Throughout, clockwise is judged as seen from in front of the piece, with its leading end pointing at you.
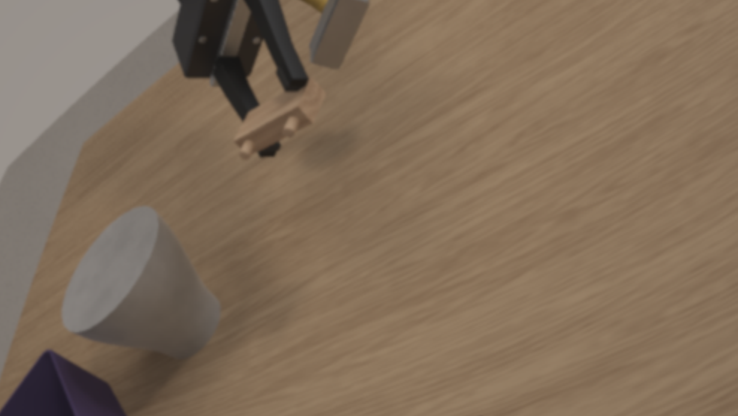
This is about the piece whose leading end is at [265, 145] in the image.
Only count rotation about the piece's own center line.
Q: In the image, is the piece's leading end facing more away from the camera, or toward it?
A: toward

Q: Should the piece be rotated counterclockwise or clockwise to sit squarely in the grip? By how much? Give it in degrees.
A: counterclockwise, 30°
